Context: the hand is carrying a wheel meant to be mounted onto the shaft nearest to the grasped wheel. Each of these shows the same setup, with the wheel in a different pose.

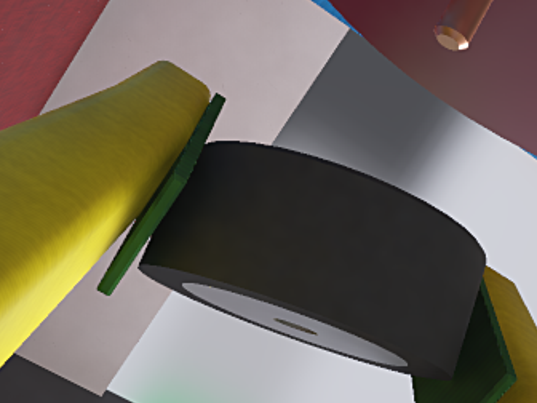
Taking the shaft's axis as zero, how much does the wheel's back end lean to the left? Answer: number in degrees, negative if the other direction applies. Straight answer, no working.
-9

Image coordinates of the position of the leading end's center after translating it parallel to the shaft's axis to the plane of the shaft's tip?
[427, 51]

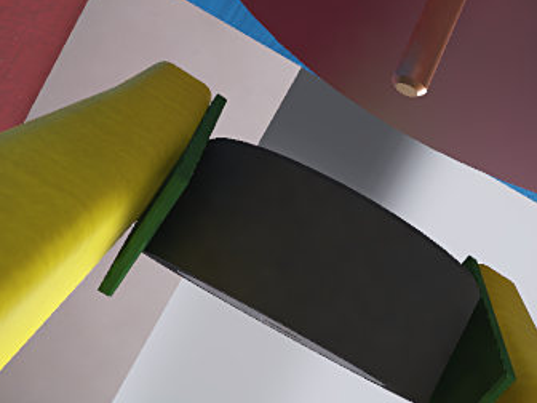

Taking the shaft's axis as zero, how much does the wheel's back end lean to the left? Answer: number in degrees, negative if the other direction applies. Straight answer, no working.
5

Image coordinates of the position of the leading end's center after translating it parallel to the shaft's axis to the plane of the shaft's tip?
[397, 94]

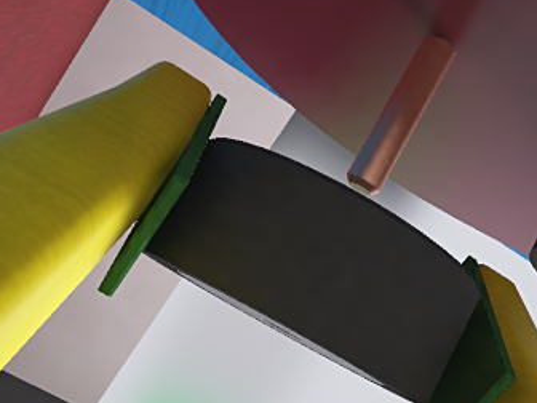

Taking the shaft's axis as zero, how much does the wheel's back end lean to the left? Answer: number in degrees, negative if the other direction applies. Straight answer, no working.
0

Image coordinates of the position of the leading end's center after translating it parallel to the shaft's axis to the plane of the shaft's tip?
[359, 188]

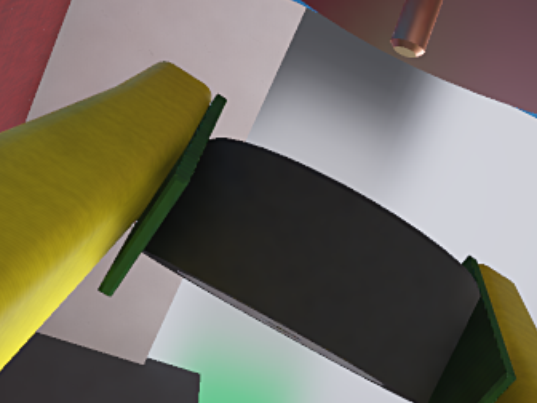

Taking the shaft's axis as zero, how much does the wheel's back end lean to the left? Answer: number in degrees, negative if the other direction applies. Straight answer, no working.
9

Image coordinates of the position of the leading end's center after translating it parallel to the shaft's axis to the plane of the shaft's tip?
[405, 47]

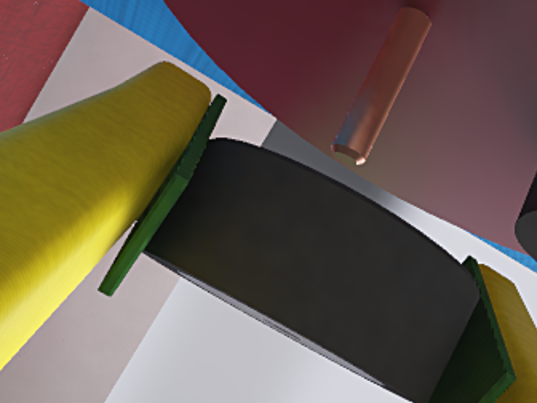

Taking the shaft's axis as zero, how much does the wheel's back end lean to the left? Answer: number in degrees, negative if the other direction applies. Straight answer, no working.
3

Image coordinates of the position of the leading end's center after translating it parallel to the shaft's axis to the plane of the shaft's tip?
[365, 171]

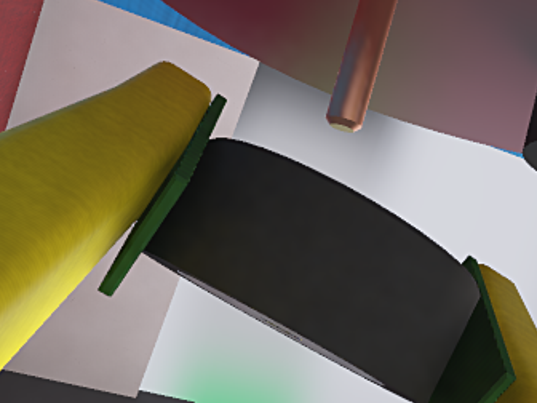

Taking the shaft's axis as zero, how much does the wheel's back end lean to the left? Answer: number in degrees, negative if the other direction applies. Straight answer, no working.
13

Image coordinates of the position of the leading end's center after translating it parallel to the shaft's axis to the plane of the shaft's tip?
[364, 137]

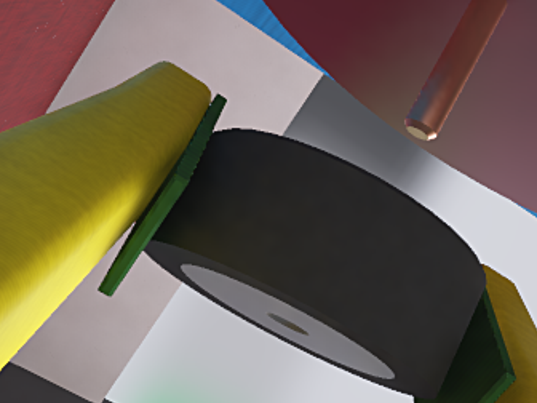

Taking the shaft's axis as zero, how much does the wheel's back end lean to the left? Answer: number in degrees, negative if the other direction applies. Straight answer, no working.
-1

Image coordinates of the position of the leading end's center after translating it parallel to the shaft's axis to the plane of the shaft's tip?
[398, 119]

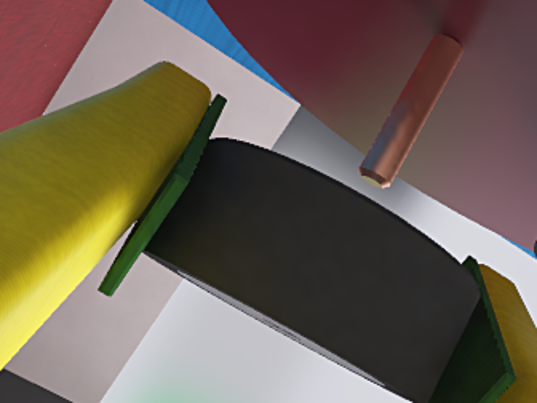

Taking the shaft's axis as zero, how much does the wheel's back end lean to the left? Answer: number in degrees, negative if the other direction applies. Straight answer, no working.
0

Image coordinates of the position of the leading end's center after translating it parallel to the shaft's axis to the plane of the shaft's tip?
[368, 172]
